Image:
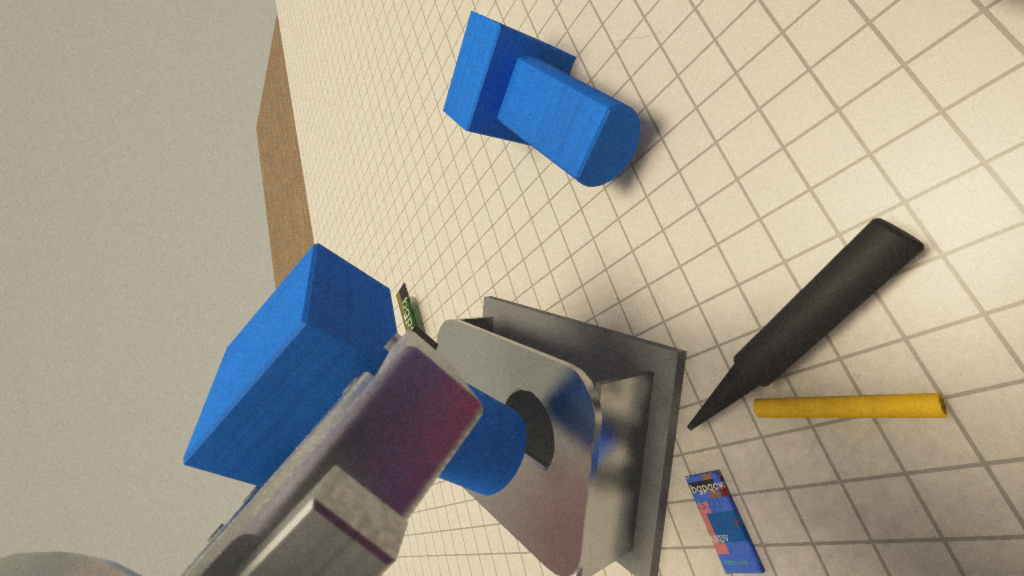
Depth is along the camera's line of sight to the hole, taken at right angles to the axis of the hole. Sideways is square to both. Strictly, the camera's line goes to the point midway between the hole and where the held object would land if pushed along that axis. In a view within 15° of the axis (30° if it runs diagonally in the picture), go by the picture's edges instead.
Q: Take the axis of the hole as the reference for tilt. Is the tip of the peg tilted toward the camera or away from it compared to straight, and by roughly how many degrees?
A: Away from the camera, 16°
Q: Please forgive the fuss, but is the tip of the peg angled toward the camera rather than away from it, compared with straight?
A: No
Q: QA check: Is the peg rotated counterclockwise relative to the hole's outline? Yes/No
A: No
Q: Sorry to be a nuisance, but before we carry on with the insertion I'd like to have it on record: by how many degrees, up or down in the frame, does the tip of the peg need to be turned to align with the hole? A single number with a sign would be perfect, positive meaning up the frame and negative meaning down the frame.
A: +29°
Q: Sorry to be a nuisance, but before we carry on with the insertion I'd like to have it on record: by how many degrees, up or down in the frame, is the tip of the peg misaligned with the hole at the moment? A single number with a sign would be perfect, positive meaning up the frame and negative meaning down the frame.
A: -29°
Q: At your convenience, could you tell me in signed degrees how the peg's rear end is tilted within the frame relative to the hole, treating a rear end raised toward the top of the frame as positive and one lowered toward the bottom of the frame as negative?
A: +29°
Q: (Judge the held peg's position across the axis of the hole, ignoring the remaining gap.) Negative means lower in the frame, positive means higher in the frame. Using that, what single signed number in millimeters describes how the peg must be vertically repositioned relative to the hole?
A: +4.0 mm
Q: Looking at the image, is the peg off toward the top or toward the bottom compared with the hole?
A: It's off toward the bottom of the image.
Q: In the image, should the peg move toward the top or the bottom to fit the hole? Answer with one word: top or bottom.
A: top
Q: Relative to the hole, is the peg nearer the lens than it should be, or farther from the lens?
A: Nearer
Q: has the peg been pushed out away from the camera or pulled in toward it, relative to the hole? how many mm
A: pulled in toward the camera, 6.4 mm
